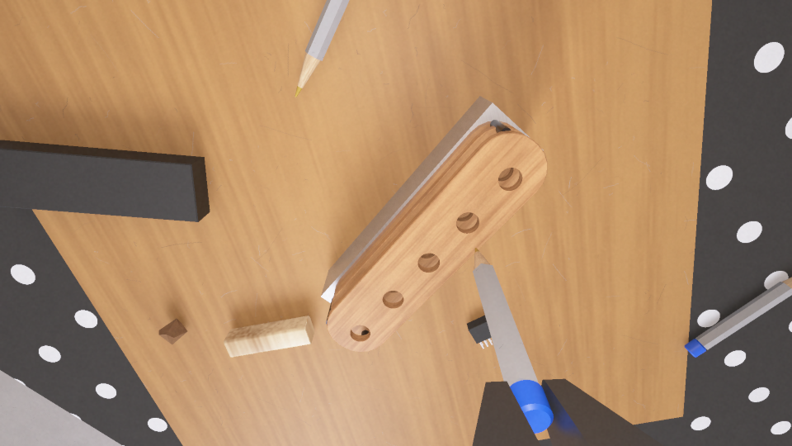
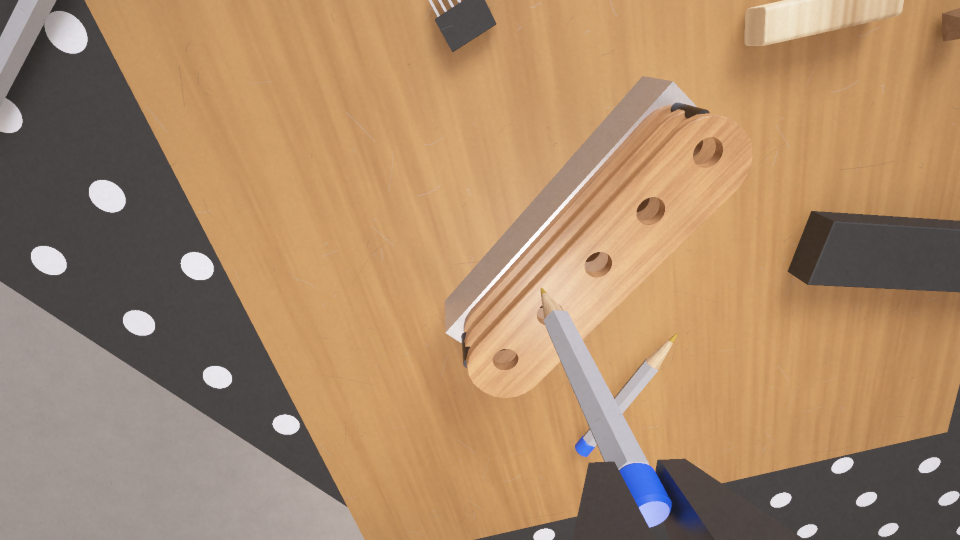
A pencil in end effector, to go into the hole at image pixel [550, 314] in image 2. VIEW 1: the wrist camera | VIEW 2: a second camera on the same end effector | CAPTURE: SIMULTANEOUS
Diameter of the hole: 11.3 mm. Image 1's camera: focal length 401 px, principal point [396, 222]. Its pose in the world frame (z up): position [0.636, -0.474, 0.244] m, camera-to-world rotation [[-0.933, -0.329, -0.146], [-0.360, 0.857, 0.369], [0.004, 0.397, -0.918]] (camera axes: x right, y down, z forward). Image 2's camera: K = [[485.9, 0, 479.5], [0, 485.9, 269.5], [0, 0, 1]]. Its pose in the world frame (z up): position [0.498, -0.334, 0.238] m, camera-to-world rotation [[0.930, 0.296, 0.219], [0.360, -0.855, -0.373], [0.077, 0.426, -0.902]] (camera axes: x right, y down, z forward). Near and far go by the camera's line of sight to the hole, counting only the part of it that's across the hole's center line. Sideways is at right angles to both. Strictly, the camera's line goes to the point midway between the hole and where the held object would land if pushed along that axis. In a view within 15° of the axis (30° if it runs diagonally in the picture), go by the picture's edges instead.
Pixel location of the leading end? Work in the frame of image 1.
[475, 248]

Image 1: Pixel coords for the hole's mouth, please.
[467, 223]

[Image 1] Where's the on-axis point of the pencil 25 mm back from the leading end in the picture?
[484, 273]

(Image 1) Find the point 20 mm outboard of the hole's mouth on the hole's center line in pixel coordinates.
[475, 241]

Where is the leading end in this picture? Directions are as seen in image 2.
[541, 288]

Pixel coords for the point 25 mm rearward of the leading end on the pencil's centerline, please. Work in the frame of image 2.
[557, 322]

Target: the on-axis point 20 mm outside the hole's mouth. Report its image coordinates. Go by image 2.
[560, 340]

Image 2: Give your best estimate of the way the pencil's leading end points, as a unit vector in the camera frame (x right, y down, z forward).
[-0.12, -0.44, 0.89]

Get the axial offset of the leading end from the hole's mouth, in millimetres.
2

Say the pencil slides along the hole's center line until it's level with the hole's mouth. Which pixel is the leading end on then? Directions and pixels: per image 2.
[540, 286]

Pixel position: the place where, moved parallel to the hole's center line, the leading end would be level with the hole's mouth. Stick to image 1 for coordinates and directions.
[475, 247]

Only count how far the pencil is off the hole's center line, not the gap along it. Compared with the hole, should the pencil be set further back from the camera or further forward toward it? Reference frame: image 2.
Further back

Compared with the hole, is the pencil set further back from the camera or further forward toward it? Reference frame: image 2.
Further forward

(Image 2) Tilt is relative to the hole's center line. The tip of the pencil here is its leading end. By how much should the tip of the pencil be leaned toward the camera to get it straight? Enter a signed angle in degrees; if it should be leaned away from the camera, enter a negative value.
-2°

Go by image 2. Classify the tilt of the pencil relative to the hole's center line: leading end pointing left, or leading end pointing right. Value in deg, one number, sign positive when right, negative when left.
-2
